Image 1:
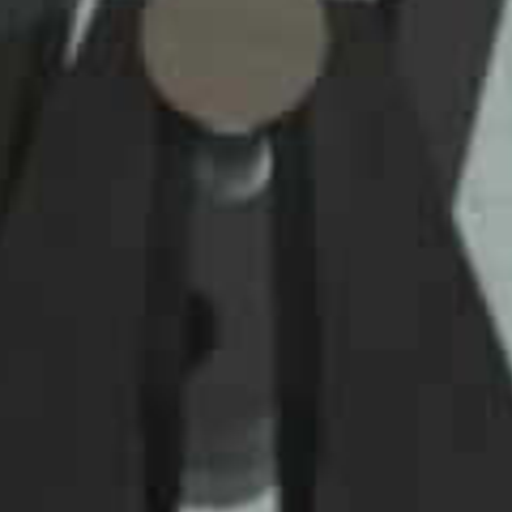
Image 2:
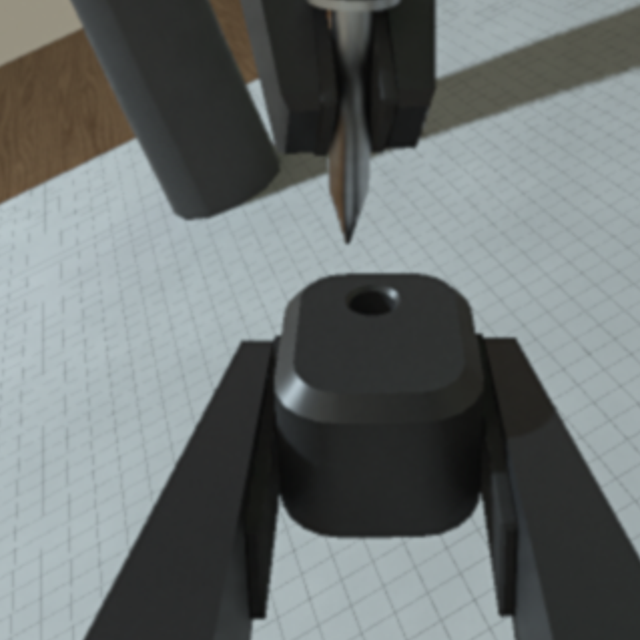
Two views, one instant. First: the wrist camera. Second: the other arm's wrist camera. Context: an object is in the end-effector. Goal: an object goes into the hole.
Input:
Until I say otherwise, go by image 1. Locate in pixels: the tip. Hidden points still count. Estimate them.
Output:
(232, 193)
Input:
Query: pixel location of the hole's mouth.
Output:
(171, 324)
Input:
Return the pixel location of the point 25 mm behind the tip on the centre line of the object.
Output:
(233, 54)
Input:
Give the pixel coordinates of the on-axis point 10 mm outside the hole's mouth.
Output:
(174, 285)
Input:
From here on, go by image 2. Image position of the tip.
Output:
(347, 242)
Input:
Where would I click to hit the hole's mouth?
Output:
(372, 300)
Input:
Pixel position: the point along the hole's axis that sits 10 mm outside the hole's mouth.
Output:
(371, 221)
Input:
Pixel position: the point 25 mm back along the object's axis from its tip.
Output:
(352, 17)
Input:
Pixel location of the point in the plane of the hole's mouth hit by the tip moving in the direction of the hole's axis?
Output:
(349, 330)
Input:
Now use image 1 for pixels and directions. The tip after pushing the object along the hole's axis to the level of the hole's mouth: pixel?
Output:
(225, 239)
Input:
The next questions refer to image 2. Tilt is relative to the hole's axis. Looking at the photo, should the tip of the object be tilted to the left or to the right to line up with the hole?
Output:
To the right.
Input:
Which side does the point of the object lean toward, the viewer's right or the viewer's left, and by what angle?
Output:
The viewer's left, 2°
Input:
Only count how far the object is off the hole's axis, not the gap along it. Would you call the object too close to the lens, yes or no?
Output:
Yes
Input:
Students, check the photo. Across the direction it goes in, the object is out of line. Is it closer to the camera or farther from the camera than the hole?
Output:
Closer
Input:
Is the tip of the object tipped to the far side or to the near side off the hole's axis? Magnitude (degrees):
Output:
0°
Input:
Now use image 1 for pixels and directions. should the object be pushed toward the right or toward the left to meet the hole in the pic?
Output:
toward the left
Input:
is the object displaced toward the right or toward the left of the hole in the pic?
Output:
toward the right
